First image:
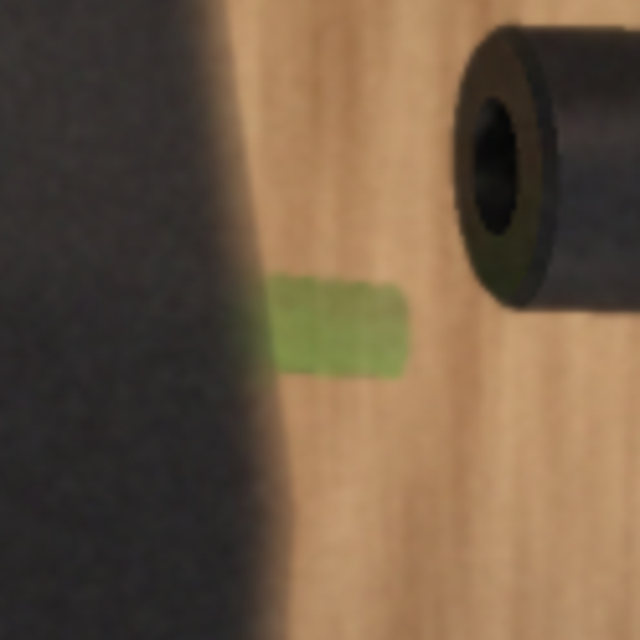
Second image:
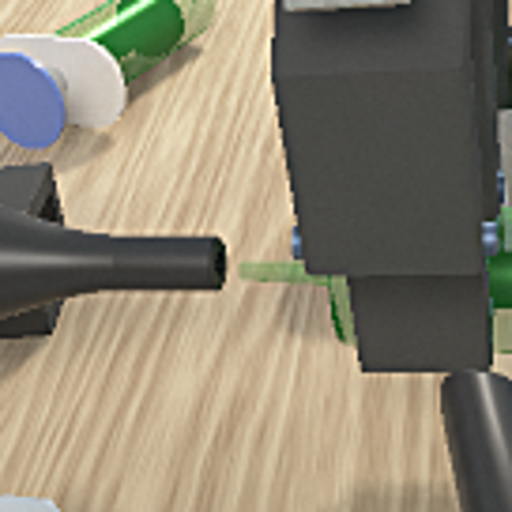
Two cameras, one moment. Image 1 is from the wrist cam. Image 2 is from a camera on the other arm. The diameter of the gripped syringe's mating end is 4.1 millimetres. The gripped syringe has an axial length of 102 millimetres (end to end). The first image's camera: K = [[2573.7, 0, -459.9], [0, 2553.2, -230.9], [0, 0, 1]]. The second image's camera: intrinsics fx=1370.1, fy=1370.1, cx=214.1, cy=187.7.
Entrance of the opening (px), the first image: (494, 166)
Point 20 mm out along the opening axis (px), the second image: (339, 265)
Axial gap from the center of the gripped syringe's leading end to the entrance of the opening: 0.2 mm
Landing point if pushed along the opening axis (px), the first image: (402, 331)
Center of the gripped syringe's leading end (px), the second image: (241, 270)
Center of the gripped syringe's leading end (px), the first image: (396, 331)
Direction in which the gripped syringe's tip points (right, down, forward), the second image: [-0.94, -0.01, 0.35]
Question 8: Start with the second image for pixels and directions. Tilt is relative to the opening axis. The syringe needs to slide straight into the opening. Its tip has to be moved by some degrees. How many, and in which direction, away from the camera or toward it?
2 degrees, toward the camera.
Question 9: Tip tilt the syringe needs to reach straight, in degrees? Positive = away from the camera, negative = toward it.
-2°
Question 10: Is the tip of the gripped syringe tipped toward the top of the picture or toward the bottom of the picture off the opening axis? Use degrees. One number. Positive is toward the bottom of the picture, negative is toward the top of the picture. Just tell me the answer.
-1
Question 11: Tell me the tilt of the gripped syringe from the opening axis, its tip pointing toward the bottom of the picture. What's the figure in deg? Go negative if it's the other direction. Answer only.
-1
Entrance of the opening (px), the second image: (219, 264)
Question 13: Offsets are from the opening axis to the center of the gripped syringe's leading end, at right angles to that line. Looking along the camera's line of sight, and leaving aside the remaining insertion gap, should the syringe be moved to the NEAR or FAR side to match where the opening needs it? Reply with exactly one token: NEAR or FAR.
NEAR
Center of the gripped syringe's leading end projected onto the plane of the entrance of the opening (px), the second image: (240, 270)
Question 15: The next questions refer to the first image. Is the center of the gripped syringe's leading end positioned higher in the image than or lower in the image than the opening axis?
Lower
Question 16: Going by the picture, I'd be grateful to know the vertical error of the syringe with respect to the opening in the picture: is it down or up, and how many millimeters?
Down, 5.7 mm
